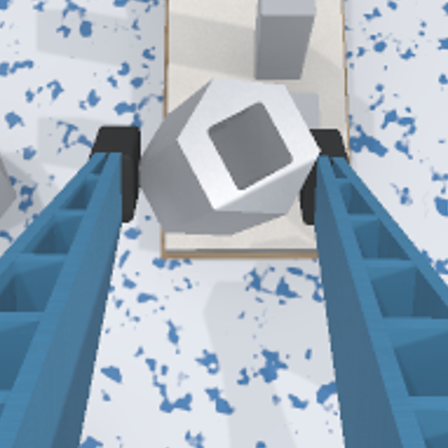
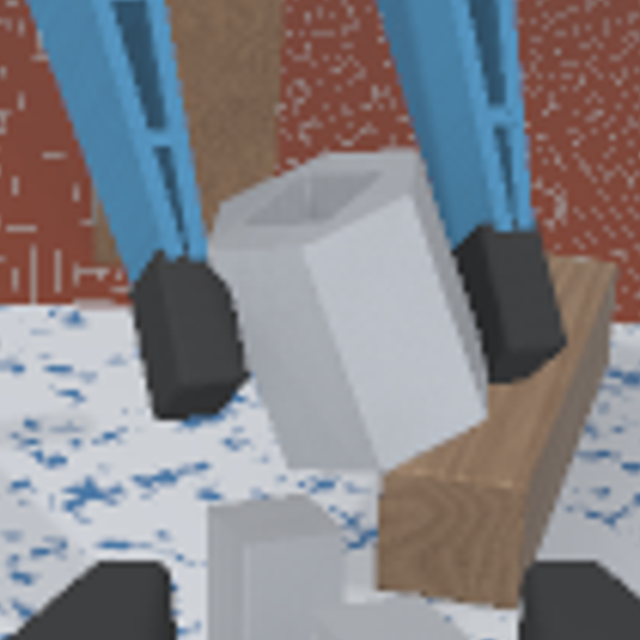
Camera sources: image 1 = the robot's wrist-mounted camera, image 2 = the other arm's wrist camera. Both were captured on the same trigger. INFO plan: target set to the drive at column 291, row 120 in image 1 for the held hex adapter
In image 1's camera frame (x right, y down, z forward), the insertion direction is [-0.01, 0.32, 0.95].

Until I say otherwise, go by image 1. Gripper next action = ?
Swing the held hex adapter's back end 21° left, pivoting on its leading end. Twist it 31° clockwise, as seen from its back end. Move the held hex adapter 19.3 mm right and 15.8 mm to the far side. Then slide it straight on.
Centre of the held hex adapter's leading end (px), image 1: (197,175)
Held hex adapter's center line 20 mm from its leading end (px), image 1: (230,156)
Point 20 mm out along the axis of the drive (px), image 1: (297,91)
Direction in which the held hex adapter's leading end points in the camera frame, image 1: [-0.36, 0.27, 0.89]
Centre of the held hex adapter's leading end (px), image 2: (390,418)
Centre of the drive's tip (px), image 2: (275,518)
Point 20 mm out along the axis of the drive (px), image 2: (278,352)
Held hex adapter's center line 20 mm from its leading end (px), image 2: (339,274)
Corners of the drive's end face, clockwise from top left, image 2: (204,506), (305,492), (348,530), (244,545)
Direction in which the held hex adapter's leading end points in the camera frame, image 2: [0.31, 0.85, 0.43]
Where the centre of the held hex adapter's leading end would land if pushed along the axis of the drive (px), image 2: (389,457)
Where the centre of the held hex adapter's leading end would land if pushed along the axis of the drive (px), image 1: (197,181)
